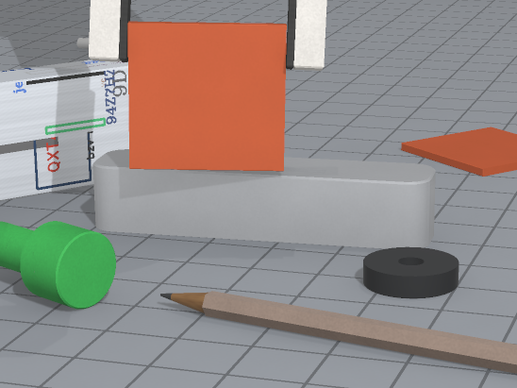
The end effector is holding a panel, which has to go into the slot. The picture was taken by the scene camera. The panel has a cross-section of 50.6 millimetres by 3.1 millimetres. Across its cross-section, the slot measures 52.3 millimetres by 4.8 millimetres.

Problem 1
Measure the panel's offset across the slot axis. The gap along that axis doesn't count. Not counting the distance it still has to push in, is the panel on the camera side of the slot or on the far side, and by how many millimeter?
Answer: On the camera side, 12.4 mm.
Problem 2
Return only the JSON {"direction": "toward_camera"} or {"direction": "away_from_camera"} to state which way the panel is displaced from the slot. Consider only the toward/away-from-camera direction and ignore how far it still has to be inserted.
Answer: {"direction": "toward_camera"}
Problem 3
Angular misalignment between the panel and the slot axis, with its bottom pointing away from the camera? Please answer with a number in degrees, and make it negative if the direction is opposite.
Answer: 0
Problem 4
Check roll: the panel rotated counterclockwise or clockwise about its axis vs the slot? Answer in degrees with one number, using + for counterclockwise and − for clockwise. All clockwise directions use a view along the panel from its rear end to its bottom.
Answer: 13
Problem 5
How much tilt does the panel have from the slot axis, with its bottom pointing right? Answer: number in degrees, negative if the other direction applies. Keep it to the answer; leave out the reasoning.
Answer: -1
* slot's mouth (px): (249, 167)
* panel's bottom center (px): (206, 169)
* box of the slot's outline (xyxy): [173, 161, 327, 173]
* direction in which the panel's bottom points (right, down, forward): [-0.01, 0.95, 0.33]
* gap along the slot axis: 2.9 mm
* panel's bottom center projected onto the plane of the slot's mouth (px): (207, 177)
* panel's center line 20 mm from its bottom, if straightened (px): (205, 109)
